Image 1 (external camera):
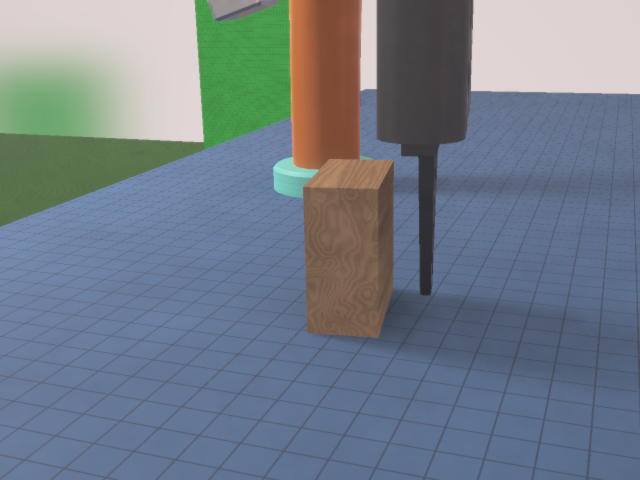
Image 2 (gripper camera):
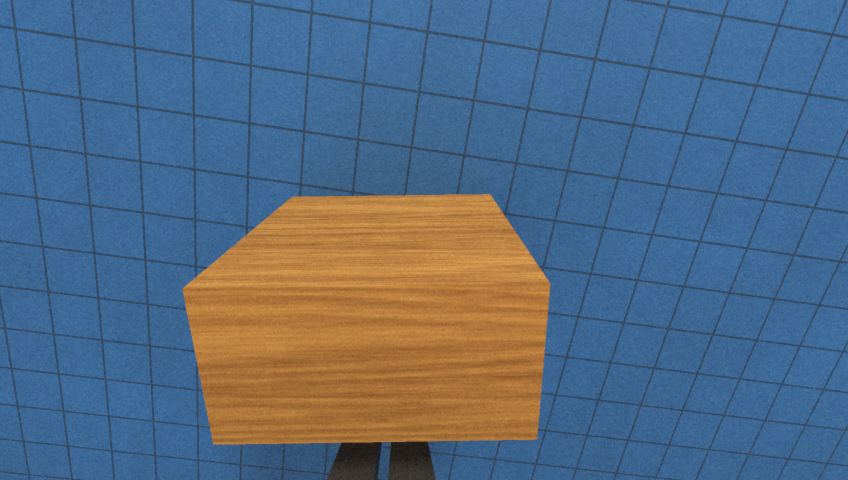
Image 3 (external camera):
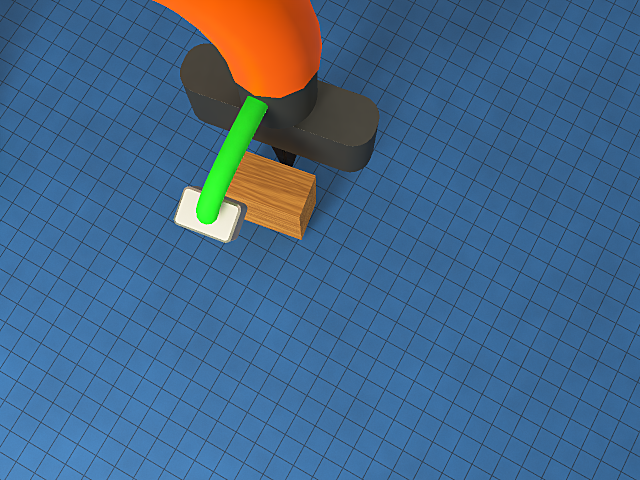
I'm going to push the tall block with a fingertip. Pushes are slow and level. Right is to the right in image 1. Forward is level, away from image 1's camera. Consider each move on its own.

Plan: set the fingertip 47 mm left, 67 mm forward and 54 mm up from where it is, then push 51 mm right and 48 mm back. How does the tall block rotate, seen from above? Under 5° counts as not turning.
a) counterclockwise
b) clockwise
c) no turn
b

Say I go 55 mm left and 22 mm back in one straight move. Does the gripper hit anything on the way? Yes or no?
Yes

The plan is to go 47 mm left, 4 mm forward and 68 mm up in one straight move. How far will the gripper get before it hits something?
About 30 mm
